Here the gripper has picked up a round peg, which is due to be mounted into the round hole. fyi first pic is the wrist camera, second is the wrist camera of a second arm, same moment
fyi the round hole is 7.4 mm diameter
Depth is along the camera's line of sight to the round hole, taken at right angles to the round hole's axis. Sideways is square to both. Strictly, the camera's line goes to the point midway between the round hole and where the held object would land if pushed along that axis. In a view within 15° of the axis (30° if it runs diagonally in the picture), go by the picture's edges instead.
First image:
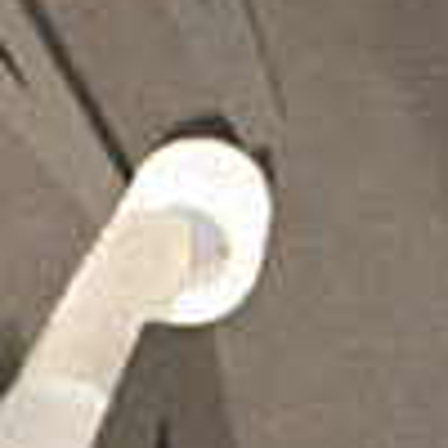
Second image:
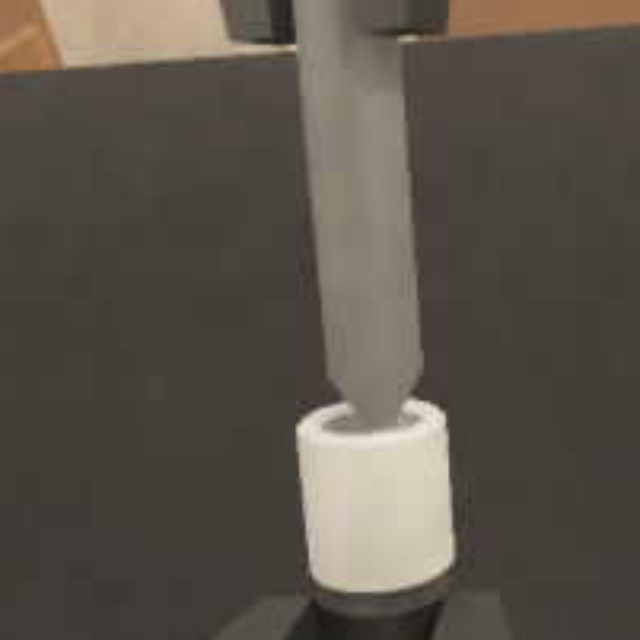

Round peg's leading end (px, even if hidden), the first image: (155,233)
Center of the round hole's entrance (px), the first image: (182,252)
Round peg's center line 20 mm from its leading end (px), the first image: (106,336)
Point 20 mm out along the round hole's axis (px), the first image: (139,360)
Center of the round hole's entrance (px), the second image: (371,417)
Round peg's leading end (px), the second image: (380,424)
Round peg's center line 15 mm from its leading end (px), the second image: (362,215)
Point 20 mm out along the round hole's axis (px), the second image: (349,142)
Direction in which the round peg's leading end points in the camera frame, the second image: [0.03, 0.97, 0.26]
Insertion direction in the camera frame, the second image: [0.03, 0.97, 0.25]
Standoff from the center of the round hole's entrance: 0.2 mm
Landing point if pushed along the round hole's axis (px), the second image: (380,426)
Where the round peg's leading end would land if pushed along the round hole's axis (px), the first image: (155,232)
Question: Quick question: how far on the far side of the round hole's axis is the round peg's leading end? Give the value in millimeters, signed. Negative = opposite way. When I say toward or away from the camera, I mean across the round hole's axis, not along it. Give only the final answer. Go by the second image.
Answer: -2.4
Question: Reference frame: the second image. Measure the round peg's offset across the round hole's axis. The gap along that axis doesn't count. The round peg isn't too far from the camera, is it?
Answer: No, it isn't.
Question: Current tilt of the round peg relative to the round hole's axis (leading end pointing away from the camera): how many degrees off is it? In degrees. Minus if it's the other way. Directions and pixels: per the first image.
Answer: 0
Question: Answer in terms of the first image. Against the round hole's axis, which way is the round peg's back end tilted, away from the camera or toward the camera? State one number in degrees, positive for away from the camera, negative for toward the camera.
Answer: 0
